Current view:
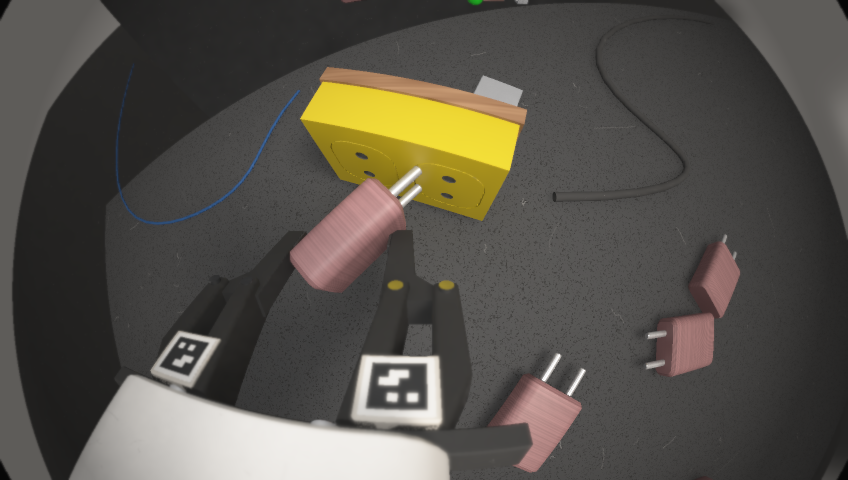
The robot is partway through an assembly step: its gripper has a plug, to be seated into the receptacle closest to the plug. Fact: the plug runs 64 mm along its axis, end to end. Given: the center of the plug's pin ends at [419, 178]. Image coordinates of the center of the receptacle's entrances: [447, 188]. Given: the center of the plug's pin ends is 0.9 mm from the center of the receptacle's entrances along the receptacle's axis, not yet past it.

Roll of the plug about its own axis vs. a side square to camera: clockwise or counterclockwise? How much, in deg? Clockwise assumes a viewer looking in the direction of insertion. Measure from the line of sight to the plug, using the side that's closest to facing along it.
counterclockwise, 19°
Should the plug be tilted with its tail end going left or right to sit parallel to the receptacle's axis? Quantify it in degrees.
right, 27°
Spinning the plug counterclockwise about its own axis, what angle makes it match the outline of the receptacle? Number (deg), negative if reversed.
2
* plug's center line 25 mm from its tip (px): [378, 215]
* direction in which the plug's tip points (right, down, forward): [0.71, -0.69, 0.16]
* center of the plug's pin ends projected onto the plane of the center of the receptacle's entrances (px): [420, 176]
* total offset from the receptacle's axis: 13.8 mm
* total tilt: 27°
